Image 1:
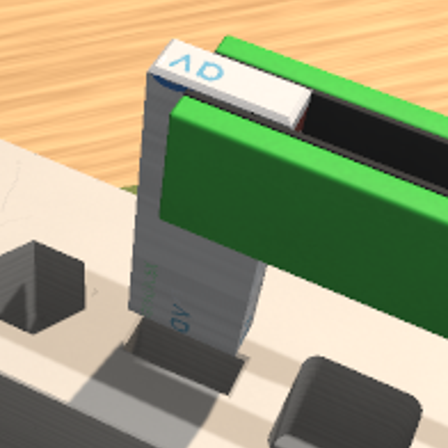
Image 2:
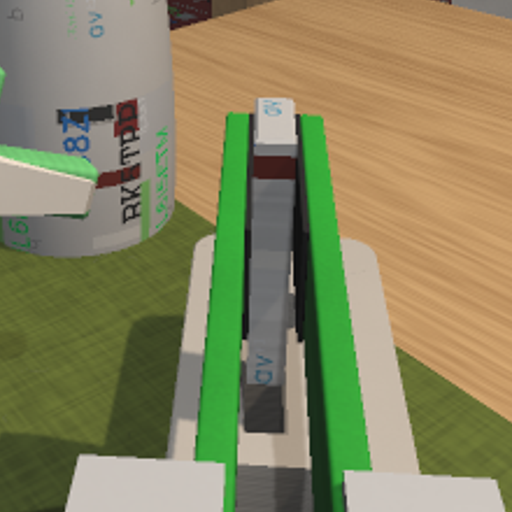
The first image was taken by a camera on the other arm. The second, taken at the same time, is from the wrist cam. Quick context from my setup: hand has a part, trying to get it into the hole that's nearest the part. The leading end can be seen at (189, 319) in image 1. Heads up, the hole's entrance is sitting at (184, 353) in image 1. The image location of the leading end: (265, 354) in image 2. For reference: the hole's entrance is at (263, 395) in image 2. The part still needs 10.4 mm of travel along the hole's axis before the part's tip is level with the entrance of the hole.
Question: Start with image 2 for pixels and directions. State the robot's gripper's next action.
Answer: It's lined up and straight, so slide it straight in.
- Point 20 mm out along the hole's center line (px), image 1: (196, 285)
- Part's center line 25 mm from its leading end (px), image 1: (205, 222)
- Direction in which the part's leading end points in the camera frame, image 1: [-0.09, 0.61, 0.79]
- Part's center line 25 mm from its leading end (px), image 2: (269, 250)
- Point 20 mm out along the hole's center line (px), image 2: (267, 316)
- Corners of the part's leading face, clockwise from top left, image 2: (251, 326), (279, 328), (280, 385), (250, 384)
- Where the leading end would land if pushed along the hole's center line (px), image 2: (263, 395)
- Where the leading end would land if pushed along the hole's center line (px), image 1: (184, 352)
